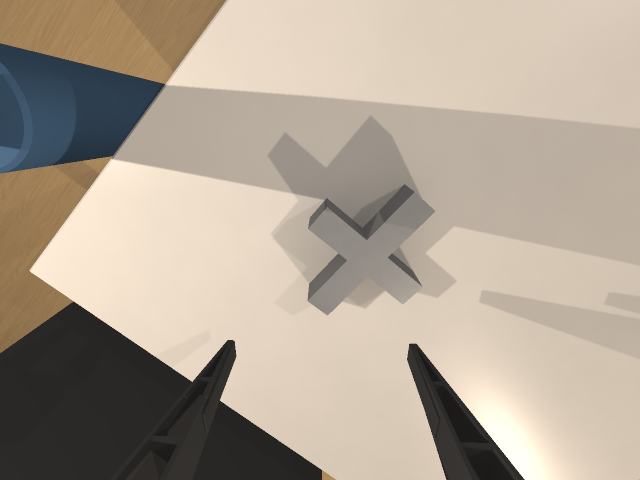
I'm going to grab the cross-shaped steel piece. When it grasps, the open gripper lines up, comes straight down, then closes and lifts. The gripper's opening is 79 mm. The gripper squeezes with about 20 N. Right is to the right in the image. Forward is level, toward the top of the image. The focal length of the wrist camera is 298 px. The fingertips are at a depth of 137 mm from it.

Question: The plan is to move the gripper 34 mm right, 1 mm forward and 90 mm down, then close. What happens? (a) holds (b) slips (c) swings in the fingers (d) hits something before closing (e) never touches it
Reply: e
